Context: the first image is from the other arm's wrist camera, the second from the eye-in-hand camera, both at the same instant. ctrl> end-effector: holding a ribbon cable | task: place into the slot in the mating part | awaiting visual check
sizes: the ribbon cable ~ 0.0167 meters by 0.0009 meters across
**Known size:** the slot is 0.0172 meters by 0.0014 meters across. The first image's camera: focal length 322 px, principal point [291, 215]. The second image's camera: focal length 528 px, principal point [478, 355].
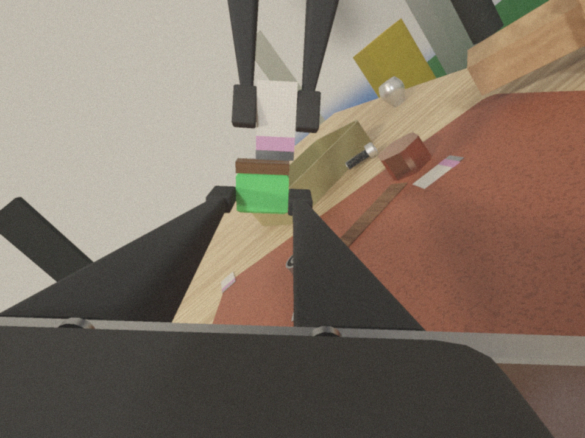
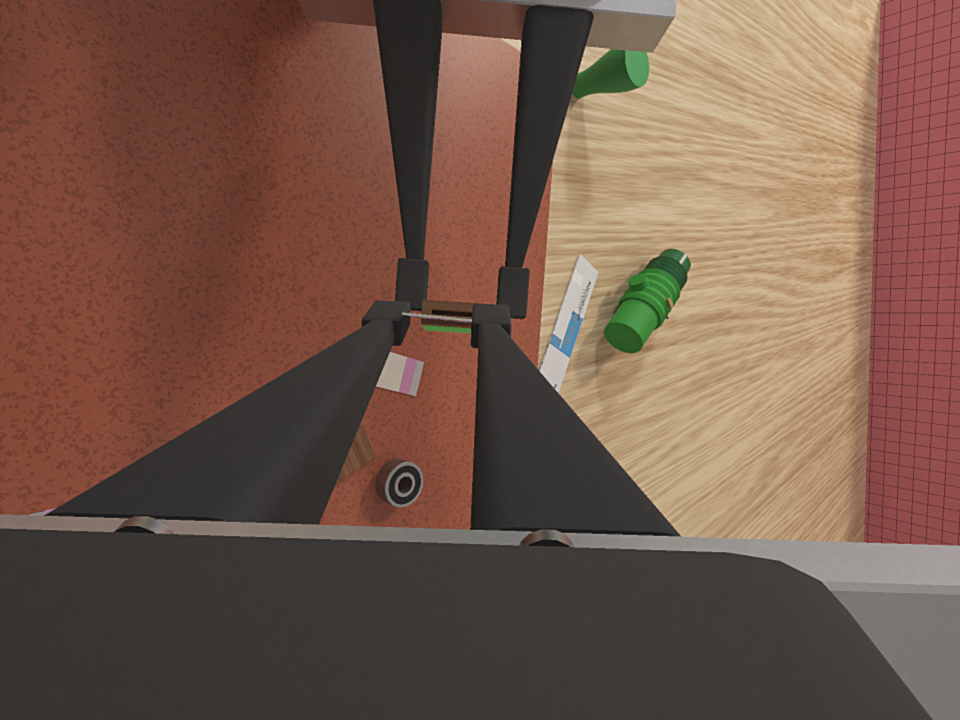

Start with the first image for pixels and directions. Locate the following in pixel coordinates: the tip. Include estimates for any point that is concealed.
[274, 159]
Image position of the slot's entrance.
[263, 160]
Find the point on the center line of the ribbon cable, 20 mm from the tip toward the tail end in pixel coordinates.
[276, 112]
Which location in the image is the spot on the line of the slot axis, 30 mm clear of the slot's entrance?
[263, 86]
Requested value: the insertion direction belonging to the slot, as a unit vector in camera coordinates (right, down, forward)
[-0.04, 0.92, 0.39]
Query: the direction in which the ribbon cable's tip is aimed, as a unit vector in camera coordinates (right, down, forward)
[-0.05, 0.95, 0.30]
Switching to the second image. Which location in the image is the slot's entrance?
[460, 314]
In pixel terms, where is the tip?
[443, 318]
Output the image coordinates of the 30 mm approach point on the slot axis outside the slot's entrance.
[460, 298]
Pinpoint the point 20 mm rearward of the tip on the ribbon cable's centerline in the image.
[439, 317]
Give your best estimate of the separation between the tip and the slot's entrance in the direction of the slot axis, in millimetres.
0
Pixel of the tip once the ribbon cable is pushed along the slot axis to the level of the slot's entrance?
[443, 318]
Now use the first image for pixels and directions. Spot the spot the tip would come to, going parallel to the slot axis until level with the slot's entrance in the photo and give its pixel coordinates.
[274, 160]
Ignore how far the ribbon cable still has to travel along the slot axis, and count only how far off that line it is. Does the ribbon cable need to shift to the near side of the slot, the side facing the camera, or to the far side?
near
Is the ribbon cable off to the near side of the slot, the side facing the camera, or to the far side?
far
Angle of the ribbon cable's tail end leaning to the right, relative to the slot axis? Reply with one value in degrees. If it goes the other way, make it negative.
+0.7
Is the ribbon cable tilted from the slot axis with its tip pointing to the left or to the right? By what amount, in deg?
0.7° left
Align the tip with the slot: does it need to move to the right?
no
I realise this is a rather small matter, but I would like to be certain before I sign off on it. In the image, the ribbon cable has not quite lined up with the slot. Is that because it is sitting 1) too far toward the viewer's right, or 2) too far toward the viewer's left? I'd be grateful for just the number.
1
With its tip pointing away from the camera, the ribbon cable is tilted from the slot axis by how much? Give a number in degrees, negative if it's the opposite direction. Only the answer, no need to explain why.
-5.9
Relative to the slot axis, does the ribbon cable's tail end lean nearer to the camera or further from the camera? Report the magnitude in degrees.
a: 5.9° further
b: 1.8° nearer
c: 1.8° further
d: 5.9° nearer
a
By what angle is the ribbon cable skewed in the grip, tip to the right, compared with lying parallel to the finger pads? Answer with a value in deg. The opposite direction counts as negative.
+1.5
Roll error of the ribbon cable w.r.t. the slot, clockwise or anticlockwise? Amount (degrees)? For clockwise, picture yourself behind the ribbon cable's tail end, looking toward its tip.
1.9° clockwise
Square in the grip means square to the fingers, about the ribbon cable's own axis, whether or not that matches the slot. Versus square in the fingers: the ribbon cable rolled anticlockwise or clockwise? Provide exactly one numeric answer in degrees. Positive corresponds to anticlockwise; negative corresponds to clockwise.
-3.8
